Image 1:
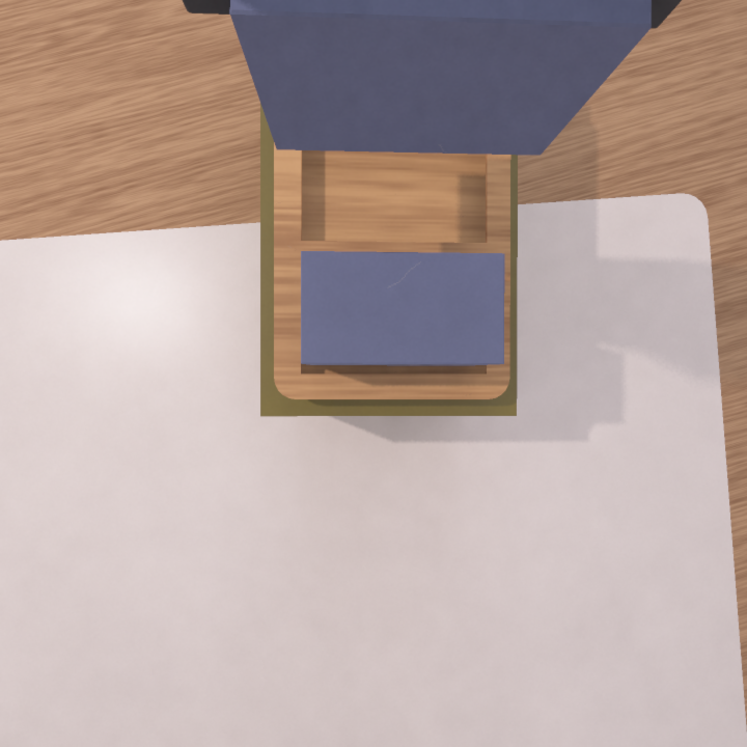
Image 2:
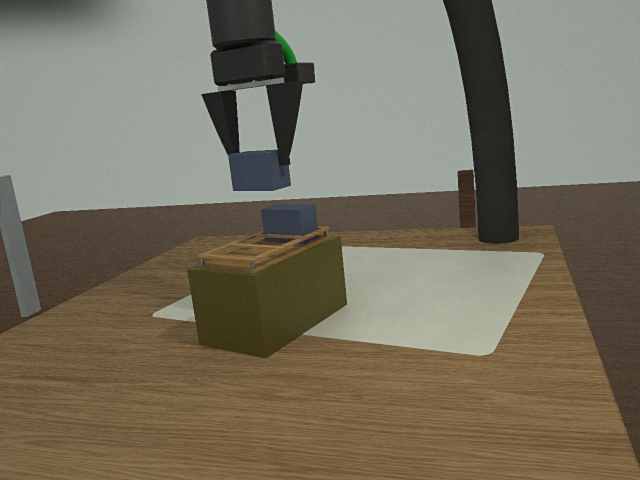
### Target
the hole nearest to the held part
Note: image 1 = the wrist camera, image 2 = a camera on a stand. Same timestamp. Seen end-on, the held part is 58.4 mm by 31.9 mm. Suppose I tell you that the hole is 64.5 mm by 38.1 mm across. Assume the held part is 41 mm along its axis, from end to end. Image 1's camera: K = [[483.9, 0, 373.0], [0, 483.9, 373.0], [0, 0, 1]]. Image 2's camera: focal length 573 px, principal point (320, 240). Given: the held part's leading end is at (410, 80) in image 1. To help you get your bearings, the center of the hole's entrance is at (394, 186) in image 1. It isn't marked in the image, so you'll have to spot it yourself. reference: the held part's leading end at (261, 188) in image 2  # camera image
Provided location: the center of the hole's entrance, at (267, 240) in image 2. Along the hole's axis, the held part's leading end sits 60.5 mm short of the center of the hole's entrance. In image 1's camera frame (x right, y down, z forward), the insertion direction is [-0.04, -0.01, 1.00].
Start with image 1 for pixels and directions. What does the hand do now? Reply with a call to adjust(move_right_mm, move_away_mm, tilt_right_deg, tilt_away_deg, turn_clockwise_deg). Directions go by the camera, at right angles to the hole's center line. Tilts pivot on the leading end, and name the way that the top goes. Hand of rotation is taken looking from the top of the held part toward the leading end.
adjust(2.0, 0.0, 0, 0, 0)
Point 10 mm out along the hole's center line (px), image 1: (397, 175)
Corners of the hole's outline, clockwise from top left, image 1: (301, 129), (487, 133), (486, 242), (301, 240)
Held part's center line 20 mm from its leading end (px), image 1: (423, 14)
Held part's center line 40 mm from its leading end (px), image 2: (257, 152)
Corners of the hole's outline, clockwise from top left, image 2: (235, 243), (256, 235), (299, 237), (279, 245)
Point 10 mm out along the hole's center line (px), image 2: (266, 231)
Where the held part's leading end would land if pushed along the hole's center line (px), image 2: (268, 240)
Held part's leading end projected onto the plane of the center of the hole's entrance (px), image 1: (389, 185)
